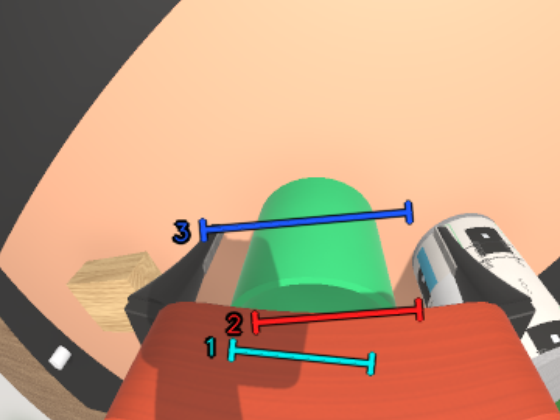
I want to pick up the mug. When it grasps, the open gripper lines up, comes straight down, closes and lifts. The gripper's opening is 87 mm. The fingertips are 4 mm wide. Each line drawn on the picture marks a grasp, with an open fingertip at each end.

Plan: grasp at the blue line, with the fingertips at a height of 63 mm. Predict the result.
The fingers miss it, and close on air.
